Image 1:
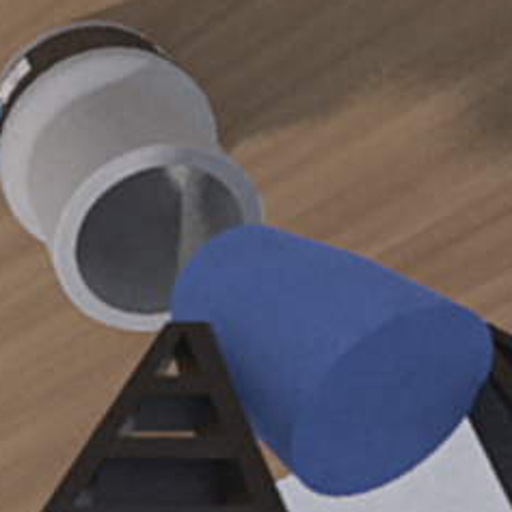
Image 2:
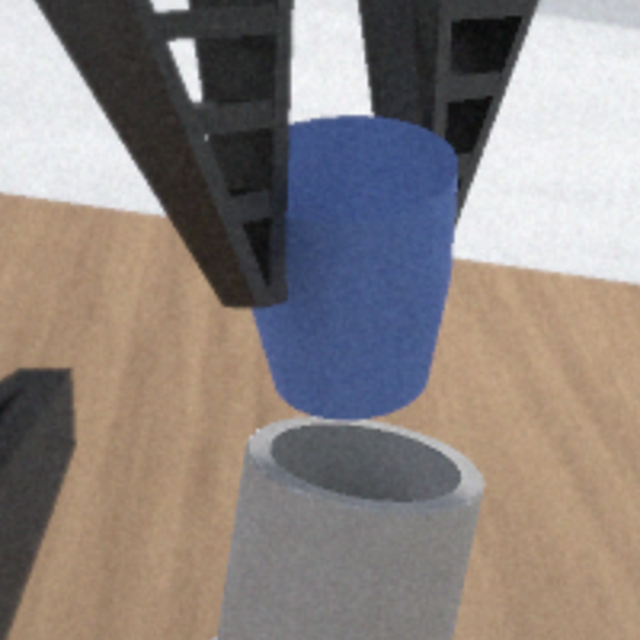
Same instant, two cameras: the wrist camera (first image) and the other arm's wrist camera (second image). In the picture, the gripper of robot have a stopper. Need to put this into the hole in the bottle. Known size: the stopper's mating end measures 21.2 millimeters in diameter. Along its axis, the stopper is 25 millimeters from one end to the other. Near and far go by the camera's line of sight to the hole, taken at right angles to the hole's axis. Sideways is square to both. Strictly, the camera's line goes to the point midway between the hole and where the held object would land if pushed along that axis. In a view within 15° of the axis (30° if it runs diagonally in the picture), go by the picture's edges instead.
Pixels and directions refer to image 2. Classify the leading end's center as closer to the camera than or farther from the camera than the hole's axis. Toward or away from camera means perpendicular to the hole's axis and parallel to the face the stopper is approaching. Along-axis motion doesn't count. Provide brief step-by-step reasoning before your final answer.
Image 2: leading end at (351, 375), hole at (365, 461)
Image 1: leading end at (231, 287), hole at (158, 243)
Let g be the gap along the axis, d the offset away from image 2's camera, and s the offset to the right in image 2
s ≈ -3.2 mm
In image 2 it looks 8.6 mm out along the axis: 0.93 g + 0.37 d = 8.6
In image 1 it looks 4.4 mm across the axis (right is positive): -1.0 d + 0.08 s = 4.4
Solving: g = 11.1 mm, d = -4.7 mm
=> Closer

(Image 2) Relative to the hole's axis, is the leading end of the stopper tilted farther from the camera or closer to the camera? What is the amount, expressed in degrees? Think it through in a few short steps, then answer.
If it were straight, the stopper would be seen about 71° from end-on
It's seen about 56° from end-on
Its rear end leans 71 - 56 = 15° closer to the camera, so its leading end points farther from the camera
=> 15° farther

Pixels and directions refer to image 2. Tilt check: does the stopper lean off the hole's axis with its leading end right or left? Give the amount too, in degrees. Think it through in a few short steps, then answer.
Leading end at (351, 375)
20 mm back along its center line: (344, 208)
If it were straight, that would be at (382, 192)
The difference has a component of 33.9 px left
At about 9.94 px/mm, that's 33.9 / 9.94 = 3.4 mm
Its rear end leans asin(3.4 / 20) = 10° that way, so its leading end points right
=> 10° right
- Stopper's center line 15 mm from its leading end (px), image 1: (321, 353)
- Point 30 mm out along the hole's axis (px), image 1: (238, 373)
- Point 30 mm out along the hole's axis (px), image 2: (413, 197)
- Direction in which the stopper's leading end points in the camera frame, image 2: [0.05, 0.79, 0.61]
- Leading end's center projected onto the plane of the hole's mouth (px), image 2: (334, 471)
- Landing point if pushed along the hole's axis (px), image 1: (202, 246)

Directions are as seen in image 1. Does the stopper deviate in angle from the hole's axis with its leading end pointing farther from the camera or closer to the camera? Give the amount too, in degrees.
12° closer

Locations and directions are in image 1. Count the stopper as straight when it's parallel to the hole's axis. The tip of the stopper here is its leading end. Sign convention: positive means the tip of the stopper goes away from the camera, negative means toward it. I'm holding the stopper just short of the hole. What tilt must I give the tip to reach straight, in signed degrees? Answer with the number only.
12
